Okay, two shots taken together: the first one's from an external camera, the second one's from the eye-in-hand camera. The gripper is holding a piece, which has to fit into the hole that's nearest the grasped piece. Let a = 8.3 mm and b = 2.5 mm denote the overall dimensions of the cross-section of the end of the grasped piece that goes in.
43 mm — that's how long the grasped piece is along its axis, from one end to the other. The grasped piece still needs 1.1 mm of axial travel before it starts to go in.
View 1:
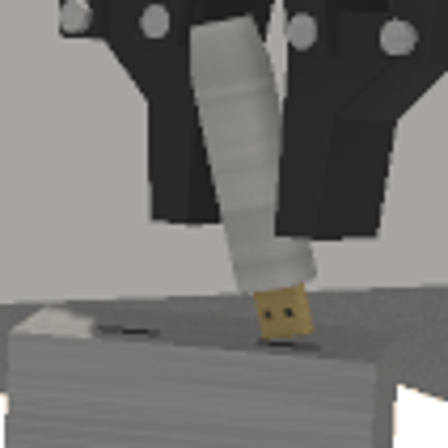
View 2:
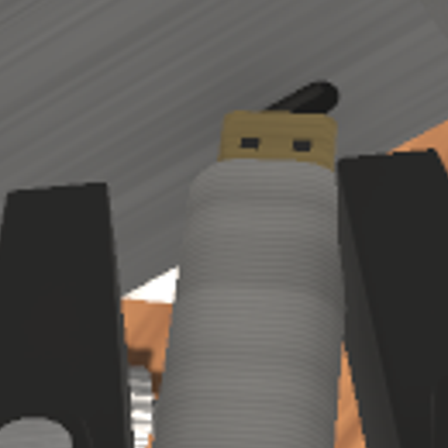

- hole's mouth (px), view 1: (287, 345)
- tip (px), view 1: (288, 336)
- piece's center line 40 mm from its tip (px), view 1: (226, 45)
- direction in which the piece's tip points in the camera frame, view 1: [0.21, 0.98, 0.03]
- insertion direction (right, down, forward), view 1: [-0.05, 0.99, 0.09]
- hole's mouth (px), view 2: (283, 118)
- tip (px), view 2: (280, 121)
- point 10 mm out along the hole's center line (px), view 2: (305, 209)
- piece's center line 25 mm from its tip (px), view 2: (247, 407)
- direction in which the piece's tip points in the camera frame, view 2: [0.12, -0.78, 0.61]
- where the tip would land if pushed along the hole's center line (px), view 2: (277, 112)
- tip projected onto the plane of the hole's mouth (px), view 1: (288, 344)

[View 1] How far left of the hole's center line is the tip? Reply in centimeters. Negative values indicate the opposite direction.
0.0

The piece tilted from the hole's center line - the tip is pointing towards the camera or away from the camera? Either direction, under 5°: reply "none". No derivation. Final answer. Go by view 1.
none

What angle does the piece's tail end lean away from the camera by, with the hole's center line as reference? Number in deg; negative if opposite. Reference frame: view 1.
3

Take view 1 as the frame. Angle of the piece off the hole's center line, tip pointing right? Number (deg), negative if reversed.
15

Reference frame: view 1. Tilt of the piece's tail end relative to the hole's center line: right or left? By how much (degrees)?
left, 15°

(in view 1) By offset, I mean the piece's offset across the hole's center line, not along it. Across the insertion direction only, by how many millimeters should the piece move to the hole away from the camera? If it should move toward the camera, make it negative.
-1 mm

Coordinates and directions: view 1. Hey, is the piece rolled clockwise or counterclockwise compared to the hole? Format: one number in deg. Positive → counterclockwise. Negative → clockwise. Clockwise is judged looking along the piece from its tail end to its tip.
-29

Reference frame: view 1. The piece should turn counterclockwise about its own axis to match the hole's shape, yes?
yes
